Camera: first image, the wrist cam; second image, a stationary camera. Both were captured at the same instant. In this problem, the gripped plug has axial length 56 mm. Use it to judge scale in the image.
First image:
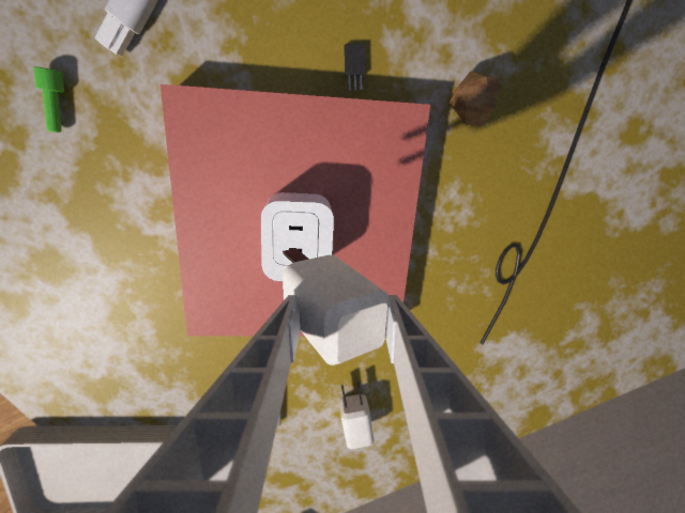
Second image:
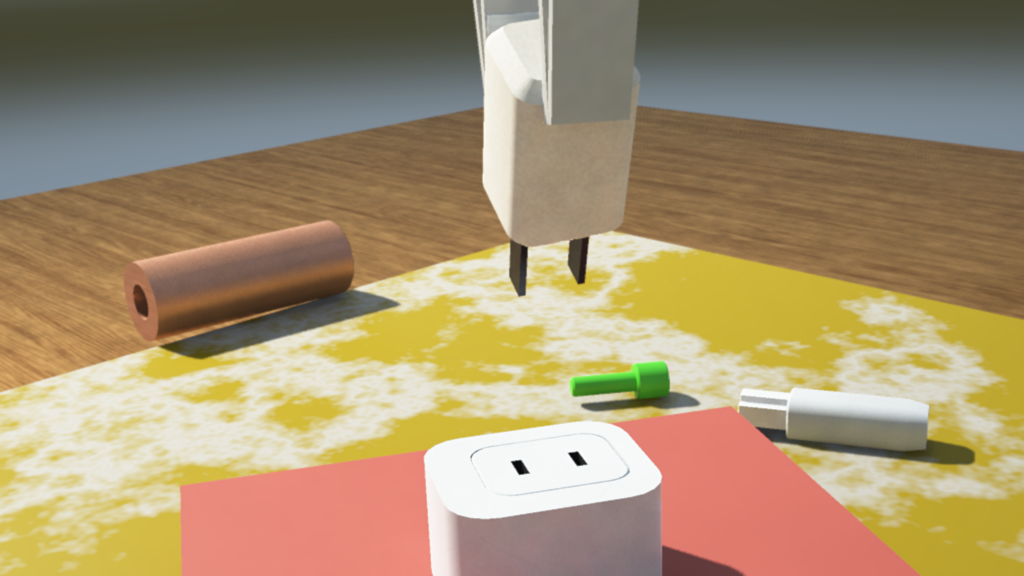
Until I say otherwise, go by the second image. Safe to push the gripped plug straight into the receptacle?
Not yet. Tilt the gripped plug's back end 4° left and 26° to the far side, pivoting on its tip. Roll it 3° clockwise, as seen from its back end. Shift the gripped plug 0.8 mm left and 1.5 mm to the near side. Then push it straight in.
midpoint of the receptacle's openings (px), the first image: (295, 239)
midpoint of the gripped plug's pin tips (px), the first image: (289, 264)
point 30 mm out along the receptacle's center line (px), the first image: (293, 258)
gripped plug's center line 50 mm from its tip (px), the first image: (352, 322)
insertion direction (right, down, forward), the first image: [-0.09, -0.34, 0.93]
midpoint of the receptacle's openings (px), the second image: (549, 462)
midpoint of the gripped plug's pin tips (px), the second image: (546, 281)
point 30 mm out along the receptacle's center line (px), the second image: (544, 329)
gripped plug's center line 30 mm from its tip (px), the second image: (554, 164)
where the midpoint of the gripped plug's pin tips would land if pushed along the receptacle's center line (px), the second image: (552, 459)
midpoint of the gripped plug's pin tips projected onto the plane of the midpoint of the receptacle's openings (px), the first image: (293, 237)
